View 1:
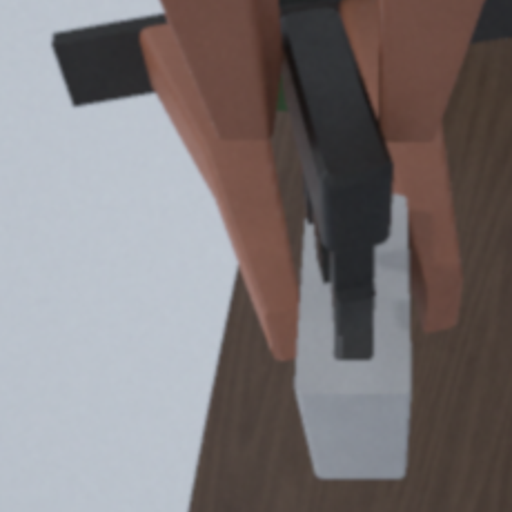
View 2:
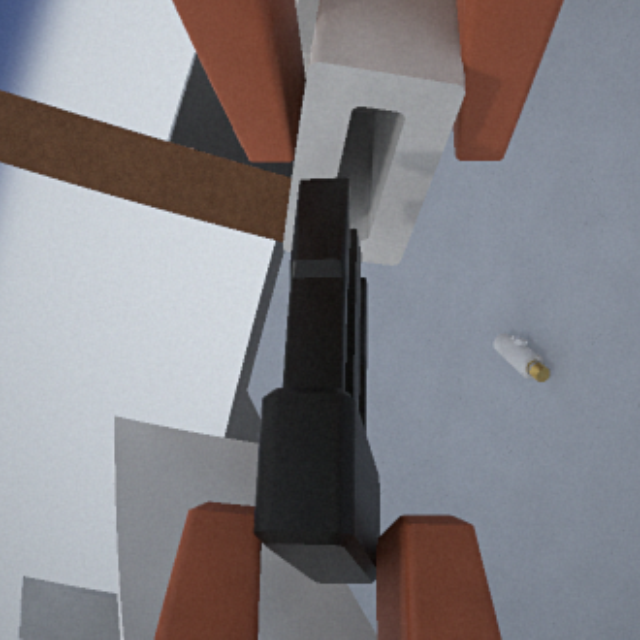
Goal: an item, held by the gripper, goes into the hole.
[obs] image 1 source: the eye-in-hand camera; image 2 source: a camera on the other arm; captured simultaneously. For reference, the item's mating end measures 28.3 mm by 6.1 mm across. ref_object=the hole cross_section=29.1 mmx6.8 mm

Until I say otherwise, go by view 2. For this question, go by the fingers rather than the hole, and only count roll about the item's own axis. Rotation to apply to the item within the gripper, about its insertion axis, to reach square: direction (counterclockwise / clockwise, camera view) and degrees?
clockwise, 15°

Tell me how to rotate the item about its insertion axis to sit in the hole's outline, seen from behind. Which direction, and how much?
Clockwise, 15 degrees

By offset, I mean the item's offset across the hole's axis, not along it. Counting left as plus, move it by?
-2.7 mm

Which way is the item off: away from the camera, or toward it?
away

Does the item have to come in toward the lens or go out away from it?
in

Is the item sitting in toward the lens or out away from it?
out
